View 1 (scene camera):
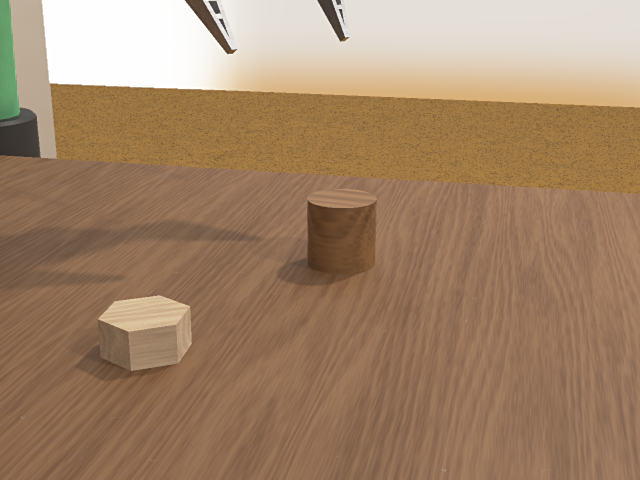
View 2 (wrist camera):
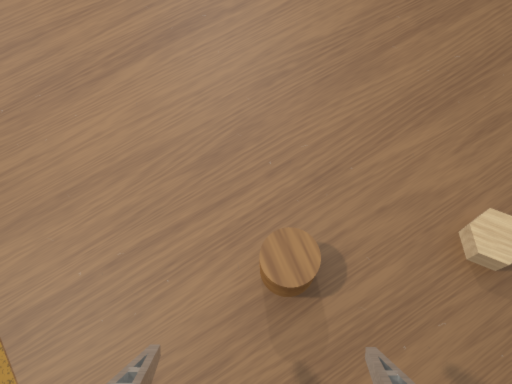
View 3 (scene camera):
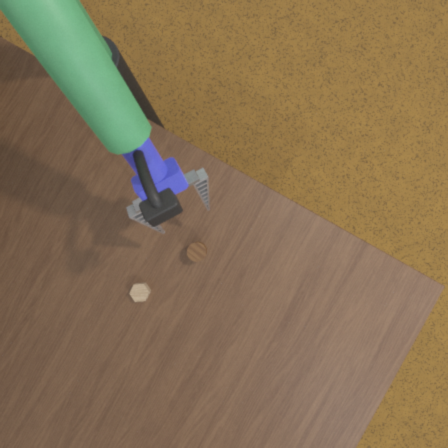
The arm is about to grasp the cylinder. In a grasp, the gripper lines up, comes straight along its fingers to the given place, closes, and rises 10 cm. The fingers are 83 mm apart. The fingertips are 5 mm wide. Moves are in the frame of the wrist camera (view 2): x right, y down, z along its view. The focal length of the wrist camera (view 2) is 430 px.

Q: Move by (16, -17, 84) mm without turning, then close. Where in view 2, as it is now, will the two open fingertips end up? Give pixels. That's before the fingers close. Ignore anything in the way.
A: (218, 271) and (357, 272)

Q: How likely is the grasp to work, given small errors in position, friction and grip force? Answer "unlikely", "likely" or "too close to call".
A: unlikely

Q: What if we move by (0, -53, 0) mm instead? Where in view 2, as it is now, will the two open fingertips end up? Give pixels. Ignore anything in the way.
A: (160, 220) and (365, 221)

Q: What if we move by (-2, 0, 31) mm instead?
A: (171, 326) and (345, 328)

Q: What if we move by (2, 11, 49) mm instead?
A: (184, 336) and (344, 338)
